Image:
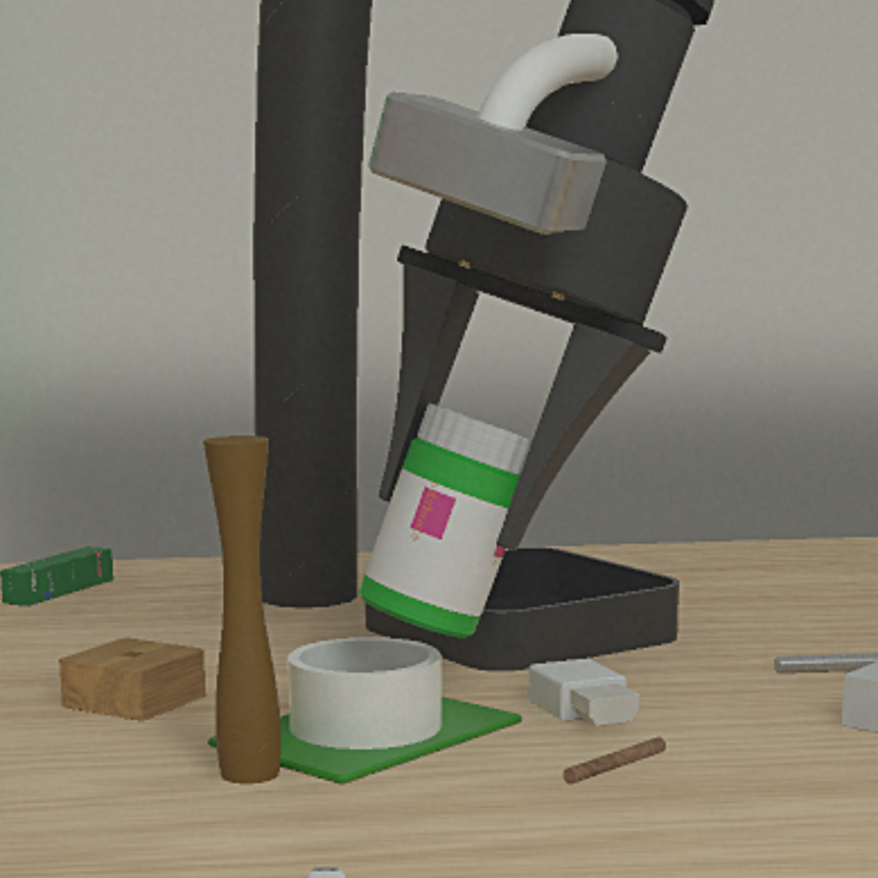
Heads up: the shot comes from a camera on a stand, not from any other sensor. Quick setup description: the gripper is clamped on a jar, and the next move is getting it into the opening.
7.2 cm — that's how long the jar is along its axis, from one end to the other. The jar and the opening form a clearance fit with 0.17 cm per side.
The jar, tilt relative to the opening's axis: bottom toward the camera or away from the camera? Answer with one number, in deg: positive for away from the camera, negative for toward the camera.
-5
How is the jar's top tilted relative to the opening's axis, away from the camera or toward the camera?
Away
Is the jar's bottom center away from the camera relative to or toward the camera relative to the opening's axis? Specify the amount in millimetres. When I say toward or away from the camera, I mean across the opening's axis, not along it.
Unclear from this view: probably between 11.0 mm toward and 3.0 mm away. I'd look again from closer, or from another side.
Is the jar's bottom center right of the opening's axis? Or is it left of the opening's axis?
Right
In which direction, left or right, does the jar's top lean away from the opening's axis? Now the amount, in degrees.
Right, 21°
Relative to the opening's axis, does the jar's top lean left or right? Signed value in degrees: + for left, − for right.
-21
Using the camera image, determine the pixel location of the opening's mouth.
(364, 655)
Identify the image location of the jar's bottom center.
(414, 617)
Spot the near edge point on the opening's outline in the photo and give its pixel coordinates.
(363, 672)
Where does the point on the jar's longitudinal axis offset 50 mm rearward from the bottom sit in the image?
(463, 483)
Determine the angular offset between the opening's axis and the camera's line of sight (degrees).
76°
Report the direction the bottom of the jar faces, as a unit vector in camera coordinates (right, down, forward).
[-0.34, 0.91, 0.23]
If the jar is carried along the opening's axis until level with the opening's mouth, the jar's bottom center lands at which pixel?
(414, 658)
